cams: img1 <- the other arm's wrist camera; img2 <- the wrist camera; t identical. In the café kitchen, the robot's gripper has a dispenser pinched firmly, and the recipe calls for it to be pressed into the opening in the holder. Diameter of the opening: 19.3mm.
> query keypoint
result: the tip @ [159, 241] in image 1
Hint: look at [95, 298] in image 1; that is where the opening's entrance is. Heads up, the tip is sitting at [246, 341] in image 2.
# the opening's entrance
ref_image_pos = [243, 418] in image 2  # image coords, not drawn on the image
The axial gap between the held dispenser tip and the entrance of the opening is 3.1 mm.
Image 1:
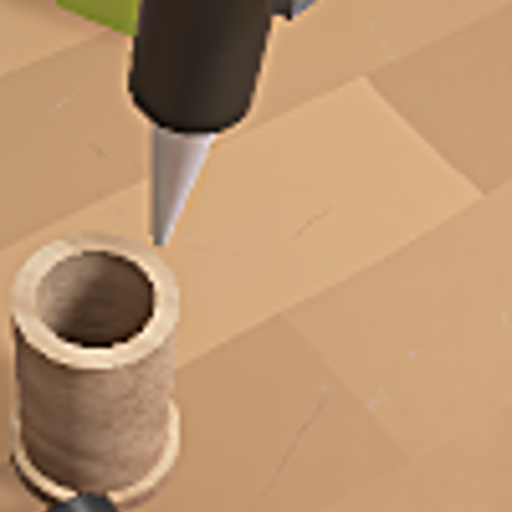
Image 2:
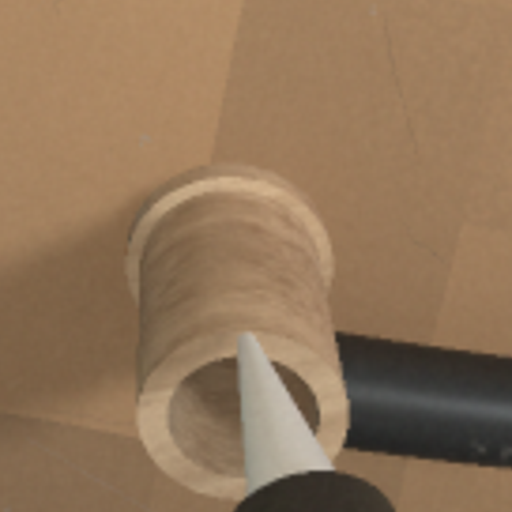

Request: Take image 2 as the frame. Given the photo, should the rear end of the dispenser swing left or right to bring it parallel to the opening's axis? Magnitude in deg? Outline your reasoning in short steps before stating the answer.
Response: Tip at [246, 341]
30 mm back along its center line: [292, 485]
If it were straight, that would be at [262, 487]
The difference has a component of 30.3 px right
At about 9.62 px/mm, that's 30.3 / 9.62 = 3.1 mm
Its rear end leans asin(3.1 / 30) = 6° that way, so its tip points left
Answer: left, 6°
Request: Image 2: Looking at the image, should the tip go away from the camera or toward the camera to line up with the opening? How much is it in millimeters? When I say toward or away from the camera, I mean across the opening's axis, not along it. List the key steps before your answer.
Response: Image 2: tip at [246, 341], opening at [243, 418]
Image 1: tip at [159, 241], opening at [95, 298]
Let g be the gap along the axis, d the offset away from image 2's camera, and s the offset to the right in image 2
s ≈ 1.3 mm
In image 2 it looks -9.5 mm out along the axis: 0.57 g + 0.82 d = -9.5
In image 1 it looks 9.3 mm out along the axis: 0.59 g - 0.6 d - 0.54 s = 9.3
Solving: g = 3.0 mm, d = -13.7 mm
Answer: away, 13.7 mm
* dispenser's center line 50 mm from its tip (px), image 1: [200, 37]
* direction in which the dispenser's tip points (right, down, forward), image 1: [-0.12, 0.57, 0.82]
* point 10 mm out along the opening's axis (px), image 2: [248, 464]
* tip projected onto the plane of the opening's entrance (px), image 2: [245, 327]
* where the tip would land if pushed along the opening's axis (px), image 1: [158, 253]
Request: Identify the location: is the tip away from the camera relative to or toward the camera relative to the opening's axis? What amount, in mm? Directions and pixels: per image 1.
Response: away, 9.6 mm
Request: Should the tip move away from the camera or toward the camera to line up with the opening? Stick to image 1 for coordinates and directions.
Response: toward
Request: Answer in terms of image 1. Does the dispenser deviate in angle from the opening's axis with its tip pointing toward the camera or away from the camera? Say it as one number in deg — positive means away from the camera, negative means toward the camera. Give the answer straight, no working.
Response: +4
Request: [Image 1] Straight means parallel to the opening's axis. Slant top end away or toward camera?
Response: away
